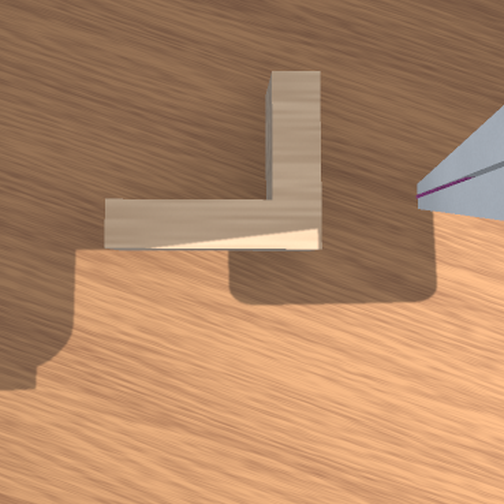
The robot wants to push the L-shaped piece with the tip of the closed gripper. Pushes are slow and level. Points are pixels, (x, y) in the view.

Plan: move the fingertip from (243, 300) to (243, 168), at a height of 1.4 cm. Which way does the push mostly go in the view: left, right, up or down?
up

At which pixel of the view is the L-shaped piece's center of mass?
(243, 194)

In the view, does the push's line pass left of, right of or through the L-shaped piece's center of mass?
Through it

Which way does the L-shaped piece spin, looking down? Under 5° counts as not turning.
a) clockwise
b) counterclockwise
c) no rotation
c
